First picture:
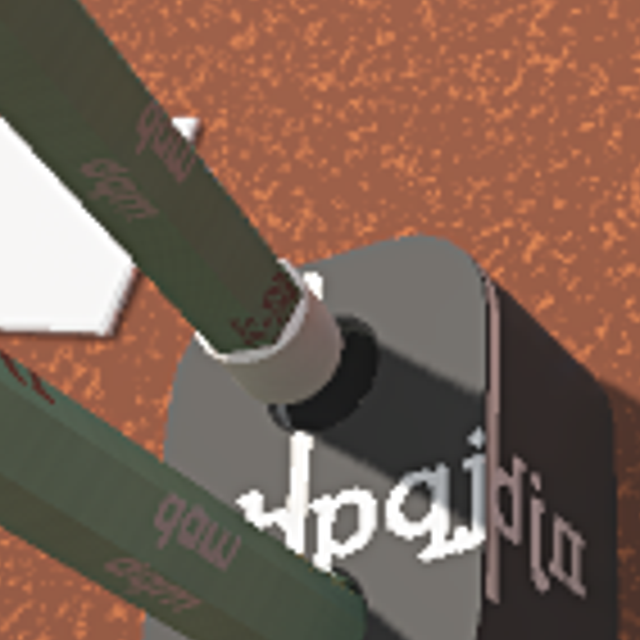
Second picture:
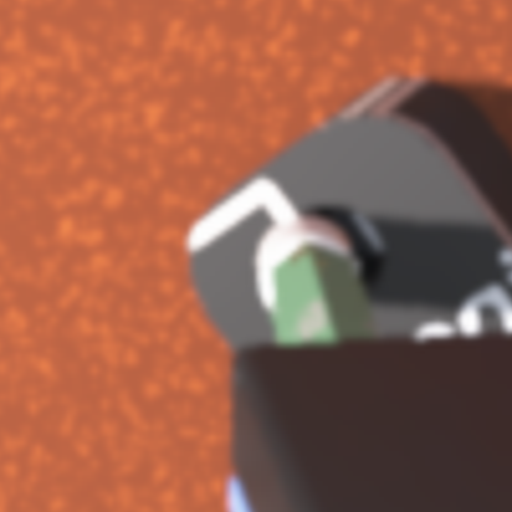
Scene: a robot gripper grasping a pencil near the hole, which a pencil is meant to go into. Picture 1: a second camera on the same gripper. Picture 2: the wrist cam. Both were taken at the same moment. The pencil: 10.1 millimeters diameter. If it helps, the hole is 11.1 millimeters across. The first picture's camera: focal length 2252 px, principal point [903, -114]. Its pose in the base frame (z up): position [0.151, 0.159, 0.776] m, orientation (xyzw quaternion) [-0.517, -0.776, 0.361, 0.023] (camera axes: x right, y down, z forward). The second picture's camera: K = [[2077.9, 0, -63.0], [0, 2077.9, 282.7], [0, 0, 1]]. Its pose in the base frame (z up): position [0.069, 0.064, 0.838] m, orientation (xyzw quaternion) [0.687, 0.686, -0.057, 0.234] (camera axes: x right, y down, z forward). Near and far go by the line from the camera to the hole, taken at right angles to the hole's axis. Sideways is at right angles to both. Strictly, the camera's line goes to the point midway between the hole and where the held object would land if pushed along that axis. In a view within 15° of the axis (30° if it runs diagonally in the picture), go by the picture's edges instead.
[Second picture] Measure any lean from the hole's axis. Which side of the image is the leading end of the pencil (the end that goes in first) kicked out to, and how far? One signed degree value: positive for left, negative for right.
17°
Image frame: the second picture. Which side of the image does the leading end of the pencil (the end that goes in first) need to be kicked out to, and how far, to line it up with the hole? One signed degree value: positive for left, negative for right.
-17°
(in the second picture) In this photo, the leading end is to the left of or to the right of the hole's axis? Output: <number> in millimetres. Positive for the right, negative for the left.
-2.6
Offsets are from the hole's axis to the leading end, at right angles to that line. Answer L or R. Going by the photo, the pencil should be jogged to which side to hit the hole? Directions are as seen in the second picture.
R
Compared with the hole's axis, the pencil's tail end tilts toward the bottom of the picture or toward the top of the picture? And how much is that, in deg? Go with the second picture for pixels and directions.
up, 3°
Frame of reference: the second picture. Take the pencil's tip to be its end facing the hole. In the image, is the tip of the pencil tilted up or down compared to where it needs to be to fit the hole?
down
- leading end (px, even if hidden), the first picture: [291, 356]
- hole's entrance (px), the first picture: [322, 374]
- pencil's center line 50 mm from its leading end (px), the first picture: [93, 120]
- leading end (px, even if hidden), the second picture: [304, 259]
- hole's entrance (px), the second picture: [332, 255]
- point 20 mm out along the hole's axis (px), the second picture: [287, 300]
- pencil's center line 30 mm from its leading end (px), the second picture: [321, 320]
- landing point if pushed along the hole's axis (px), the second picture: [309, 255]
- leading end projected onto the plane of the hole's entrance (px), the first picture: [303, 366]
